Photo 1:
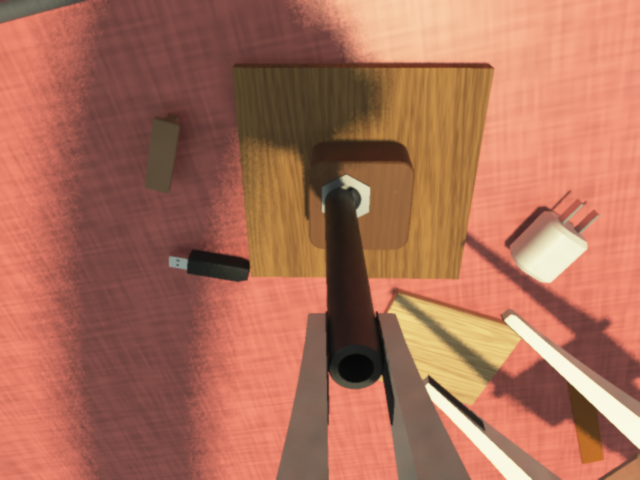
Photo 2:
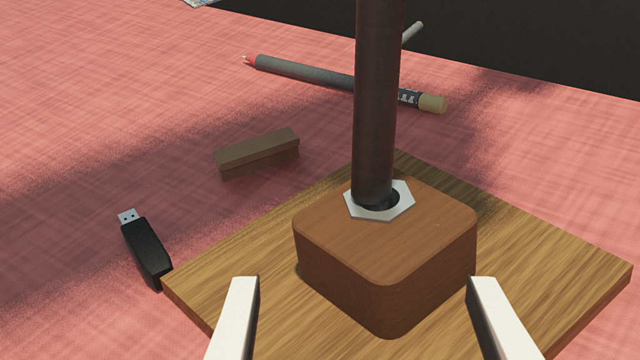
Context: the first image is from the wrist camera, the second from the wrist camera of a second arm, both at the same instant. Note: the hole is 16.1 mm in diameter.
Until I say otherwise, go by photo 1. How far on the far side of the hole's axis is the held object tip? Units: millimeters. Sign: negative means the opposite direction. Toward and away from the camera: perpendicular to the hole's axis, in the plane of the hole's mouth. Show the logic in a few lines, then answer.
Photo 1: leading end at [339, 202], hole at [345, 199]
Photo 2: leading end at [370, 193], hole at [378, 197]
Let g be the gap along the axis, d the offset away from photo 1's camera, and s the offset to the right in photo 1
s ≈ -3.2 mm
In photo 1 it looks 1.1 mm out along the axis: 0.46 g + 0.89 d + 0.01 s = 1.1
In photo 2 it looks 2.0 mm out along the axis: 0.79 g - 0.44 d - 0.44 s = 2.0
Solving: g = 1.1 mm, d = 0.7 mm
Answer: 0.7
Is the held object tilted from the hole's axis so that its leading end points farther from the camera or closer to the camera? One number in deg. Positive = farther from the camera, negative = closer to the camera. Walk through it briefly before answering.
Leading end at [339, 202]
50 mm back along its center line: [343, 243]
If it were straight, that would be at [340, 256]
The difference has a component of 12.4 px closer to the camera
At about 1.98 px/mm, that's 12.4 / 1.98 = 6.3 mm
Its tail end leans asin(6.3 / 50) = 7° that way, so its leading end points farther from the camera
Answer: 7
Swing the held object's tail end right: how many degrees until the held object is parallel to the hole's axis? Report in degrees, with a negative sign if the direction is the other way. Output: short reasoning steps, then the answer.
Leading end at [339, 202]
50 mm back along its center line: [343, 243]
If it were straight, that would be at [340, 256]
The difference has a component of 3.7 px right
At about 2.35 px/mm, that's 3.7 / 2.35 = 1.6 mm
Its tail end leans asin(1.6 / 50) = 2° that way, so its leading end points left
Answer: -2
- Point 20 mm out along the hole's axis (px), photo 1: [346, 218]
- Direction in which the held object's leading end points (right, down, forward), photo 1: [0.00, -0.41, 0.91]
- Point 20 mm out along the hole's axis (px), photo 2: [375, 154]
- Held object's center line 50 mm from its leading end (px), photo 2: [377, 70]
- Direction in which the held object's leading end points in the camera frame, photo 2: [0.00, 0.84, 0.54]
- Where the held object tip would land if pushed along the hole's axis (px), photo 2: [371, 195]
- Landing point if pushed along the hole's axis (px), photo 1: [339, 201]
